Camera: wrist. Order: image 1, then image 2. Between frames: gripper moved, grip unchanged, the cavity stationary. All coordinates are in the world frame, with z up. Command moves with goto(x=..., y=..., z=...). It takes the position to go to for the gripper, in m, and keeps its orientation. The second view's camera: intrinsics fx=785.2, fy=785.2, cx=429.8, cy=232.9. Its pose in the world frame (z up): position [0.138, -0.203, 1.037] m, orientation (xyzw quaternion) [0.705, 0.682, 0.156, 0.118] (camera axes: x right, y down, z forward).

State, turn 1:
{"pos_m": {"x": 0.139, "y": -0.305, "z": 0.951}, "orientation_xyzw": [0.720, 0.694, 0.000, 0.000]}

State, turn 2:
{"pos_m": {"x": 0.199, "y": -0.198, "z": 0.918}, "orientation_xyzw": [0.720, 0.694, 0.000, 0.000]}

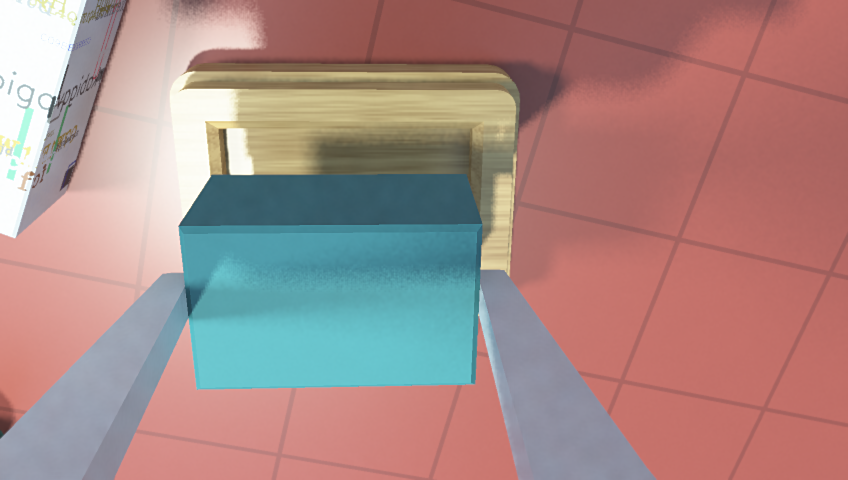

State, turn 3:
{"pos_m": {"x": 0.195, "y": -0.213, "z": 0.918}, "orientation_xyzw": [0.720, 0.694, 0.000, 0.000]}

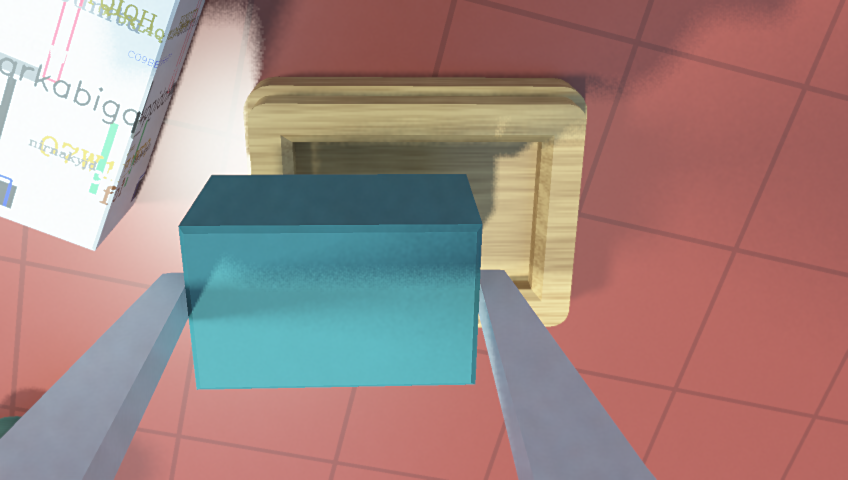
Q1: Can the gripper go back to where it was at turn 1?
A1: goto(x=0.139, y=-0.305, z=0.951)
